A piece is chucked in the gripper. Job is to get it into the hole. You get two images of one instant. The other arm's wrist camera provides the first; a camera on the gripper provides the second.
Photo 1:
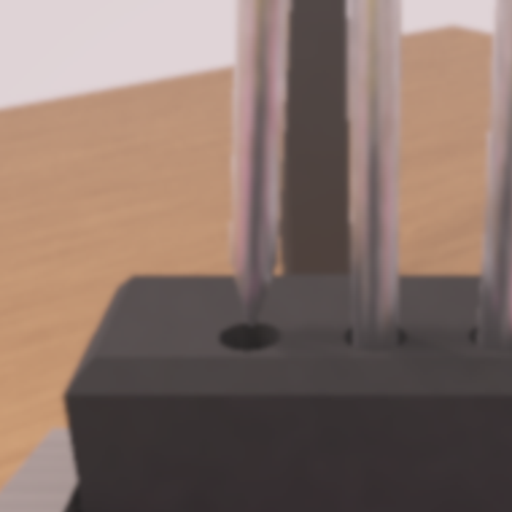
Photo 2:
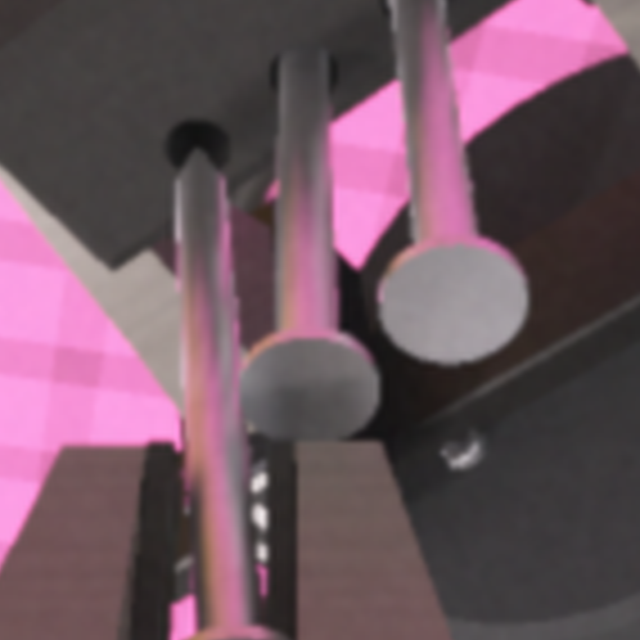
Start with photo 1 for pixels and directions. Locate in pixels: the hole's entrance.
(250, 336)
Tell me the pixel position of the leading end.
(251, 324)
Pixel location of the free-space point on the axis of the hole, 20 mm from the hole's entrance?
(235, 114)
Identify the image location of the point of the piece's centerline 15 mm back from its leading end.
(257, 162)
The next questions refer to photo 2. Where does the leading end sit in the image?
(197, 151)
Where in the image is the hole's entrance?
(198, 148)
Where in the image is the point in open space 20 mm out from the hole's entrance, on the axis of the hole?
(187, 288)
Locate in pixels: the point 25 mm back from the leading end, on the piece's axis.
(208, 319)
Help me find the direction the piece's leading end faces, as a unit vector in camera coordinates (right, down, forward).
[-0.07, -0.59, 0.81]
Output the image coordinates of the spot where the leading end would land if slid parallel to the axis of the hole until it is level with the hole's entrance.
(198, 144)
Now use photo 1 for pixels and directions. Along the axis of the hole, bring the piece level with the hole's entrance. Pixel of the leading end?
(252, 335)
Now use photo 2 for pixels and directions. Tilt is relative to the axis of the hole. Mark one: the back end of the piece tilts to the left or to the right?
right
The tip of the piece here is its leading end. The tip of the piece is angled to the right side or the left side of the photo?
It is angled to the left side.
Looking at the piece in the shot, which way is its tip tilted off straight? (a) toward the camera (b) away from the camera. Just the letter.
b
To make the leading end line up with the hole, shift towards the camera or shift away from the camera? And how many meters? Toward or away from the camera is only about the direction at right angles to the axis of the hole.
0.0003 m away
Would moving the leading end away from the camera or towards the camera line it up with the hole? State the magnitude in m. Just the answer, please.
0.0003 m away
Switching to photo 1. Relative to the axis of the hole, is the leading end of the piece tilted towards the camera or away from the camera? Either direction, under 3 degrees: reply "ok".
ok
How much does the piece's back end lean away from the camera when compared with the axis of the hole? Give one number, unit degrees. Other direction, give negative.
-1
